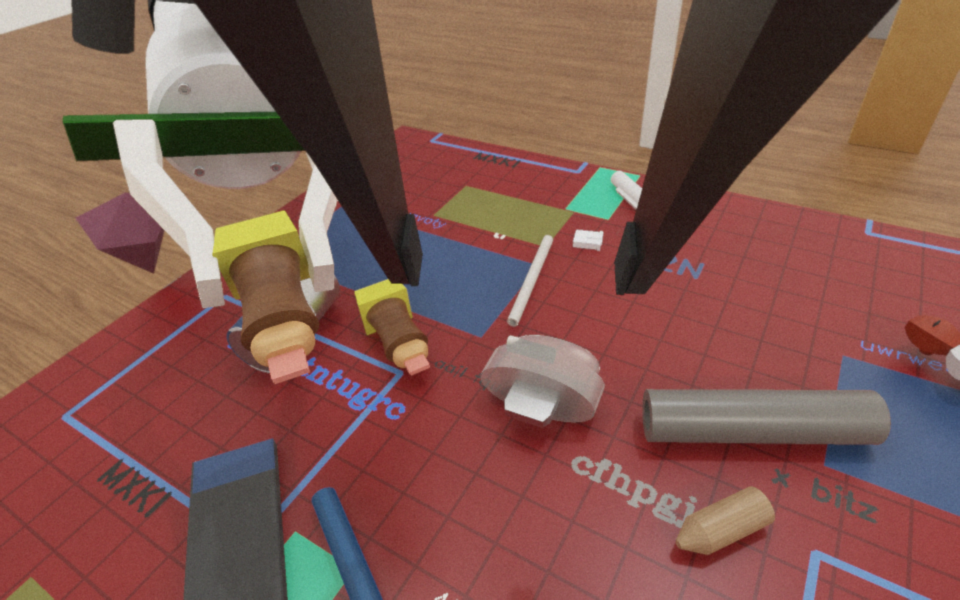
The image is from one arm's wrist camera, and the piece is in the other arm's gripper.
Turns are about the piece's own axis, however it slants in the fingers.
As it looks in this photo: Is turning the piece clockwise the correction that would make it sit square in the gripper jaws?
Yes
